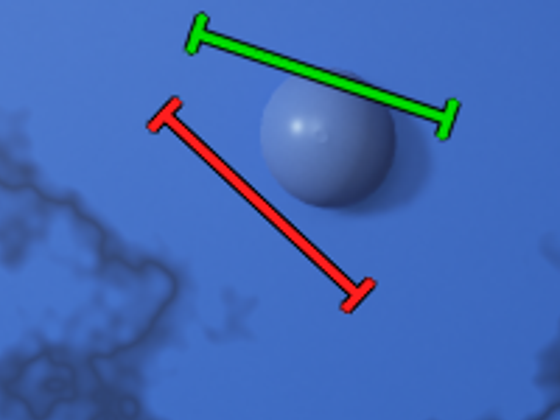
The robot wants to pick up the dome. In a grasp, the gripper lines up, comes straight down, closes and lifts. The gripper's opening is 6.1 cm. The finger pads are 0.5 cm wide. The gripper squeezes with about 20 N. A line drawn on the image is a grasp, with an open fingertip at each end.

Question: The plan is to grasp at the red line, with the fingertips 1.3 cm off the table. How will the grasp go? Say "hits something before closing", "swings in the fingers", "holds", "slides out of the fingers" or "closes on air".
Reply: closes on air
